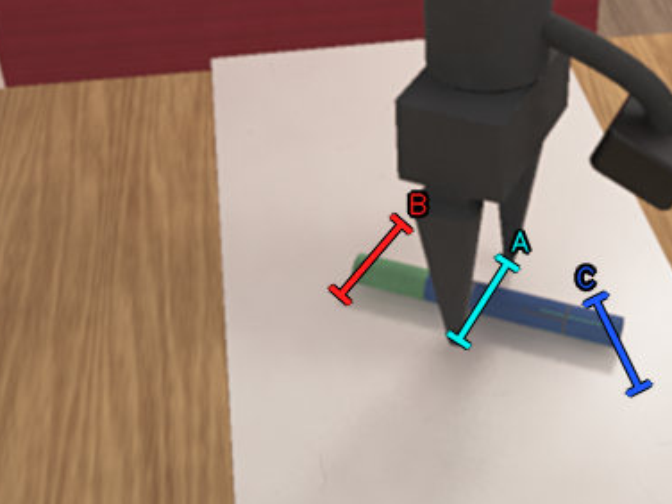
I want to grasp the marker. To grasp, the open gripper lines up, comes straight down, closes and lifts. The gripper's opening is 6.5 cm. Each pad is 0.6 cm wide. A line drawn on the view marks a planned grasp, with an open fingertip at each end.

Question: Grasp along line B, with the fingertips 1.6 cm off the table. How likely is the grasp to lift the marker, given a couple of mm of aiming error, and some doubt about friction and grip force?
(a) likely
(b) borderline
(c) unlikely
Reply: c
